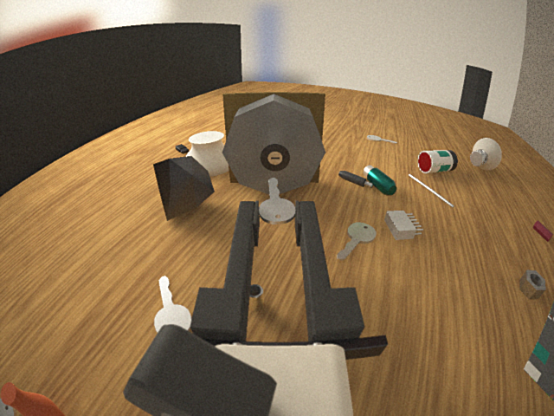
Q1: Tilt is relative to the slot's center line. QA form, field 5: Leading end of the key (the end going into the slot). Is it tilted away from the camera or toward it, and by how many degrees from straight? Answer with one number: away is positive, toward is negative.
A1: -4°

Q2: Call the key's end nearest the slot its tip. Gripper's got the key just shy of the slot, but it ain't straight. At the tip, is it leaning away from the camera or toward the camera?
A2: Toward

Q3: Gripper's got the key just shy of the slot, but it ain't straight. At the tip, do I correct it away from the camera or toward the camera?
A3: Away

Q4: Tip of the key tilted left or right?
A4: Left

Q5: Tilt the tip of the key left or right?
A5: Right

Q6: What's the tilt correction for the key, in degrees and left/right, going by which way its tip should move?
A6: 5° right
